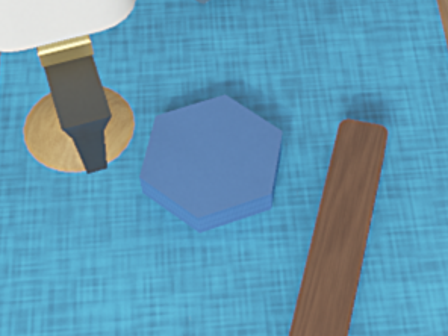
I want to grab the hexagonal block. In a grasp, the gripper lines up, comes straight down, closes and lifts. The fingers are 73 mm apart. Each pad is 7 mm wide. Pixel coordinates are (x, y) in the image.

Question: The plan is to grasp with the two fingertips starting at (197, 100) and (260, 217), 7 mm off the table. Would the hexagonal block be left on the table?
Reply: No.
